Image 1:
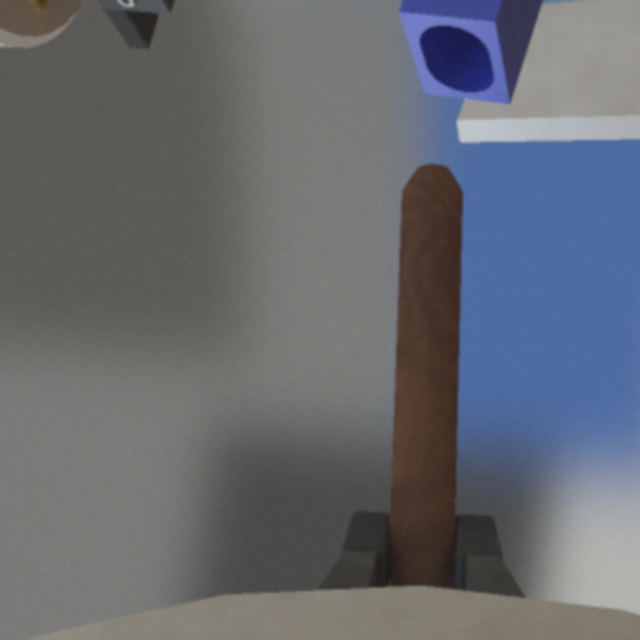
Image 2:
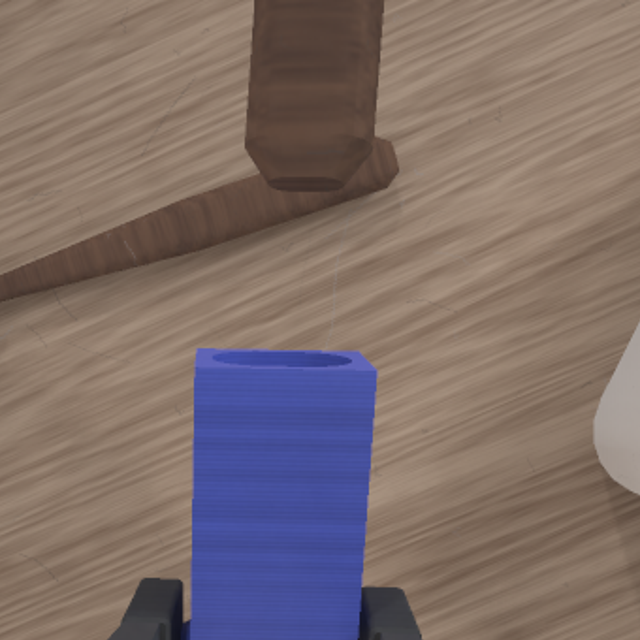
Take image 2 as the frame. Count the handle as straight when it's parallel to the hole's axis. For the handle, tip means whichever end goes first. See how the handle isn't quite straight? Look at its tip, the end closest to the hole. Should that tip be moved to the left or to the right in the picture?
Right
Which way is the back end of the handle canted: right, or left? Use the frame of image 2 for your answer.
It's canted right.
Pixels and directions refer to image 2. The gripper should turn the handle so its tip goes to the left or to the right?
So the tip goes to the right.
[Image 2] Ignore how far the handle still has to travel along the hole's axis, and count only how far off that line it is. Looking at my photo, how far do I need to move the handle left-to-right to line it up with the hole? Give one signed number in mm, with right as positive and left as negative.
-1.8 mm
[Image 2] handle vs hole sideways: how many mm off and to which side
1.8 mm, right
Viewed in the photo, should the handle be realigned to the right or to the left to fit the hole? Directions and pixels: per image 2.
Left
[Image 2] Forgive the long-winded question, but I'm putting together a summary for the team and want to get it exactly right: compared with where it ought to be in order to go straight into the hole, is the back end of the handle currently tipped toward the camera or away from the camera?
Away
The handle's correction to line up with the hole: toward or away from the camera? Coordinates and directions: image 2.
Toward
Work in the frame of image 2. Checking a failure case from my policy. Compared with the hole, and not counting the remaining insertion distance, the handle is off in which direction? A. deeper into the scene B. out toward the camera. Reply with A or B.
A
